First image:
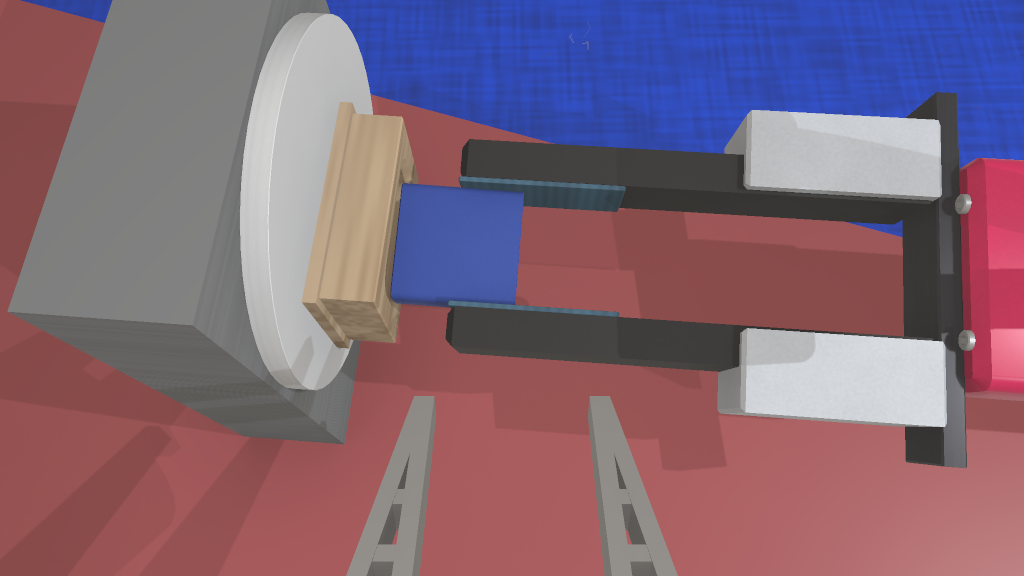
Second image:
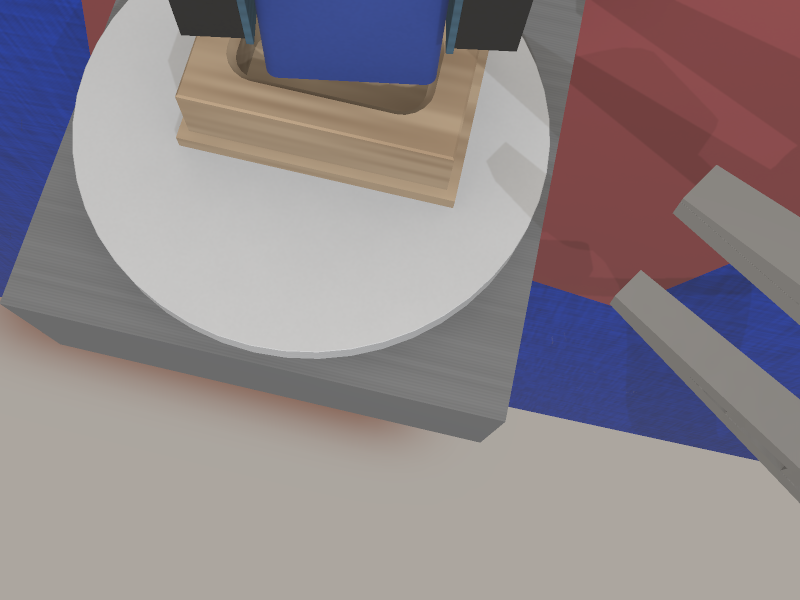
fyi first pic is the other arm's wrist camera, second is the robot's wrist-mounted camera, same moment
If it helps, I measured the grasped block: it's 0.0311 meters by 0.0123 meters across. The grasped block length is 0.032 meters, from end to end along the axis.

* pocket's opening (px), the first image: (399, 233)
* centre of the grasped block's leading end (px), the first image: (399, 243)
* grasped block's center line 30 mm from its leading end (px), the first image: (511, 252)
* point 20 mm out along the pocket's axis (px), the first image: (473, 238)
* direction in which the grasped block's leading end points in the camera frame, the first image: [-1.00, -0.08, 0.01]
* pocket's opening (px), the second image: (336, 50)
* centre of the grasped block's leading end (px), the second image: (352, 53)
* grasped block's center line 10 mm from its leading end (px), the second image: (352, 19)
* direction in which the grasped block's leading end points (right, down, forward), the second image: [-0.05, 0.31, 0.95]
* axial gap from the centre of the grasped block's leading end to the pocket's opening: 0 mm
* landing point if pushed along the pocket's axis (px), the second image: (352, 54)
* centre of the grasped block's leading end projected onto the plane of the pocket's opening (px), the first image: (397, 243)
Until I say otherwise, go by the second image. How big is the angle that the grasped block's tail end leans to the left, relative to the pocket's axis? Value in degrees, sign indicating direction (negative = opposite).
-0.3
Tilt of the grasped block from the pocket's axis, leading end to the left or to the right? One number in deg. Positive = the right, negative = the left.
-0.3
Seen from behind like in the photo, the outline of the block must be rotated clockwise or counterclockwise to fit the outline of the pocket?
clockwise
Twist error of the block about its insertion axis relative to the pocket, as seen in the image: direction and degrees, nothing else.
counterclockwise 11.4°
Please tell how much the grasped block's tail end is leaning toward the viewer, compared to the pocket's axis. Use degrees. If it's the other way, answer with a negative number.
-1.6
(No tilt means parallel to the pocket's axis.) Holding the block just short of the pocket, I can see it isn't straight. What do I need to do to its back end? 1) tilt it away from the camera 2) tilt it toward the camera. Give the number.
2
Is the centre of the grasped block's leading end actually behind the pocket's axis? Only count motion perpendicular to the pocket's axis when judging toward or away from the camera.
no
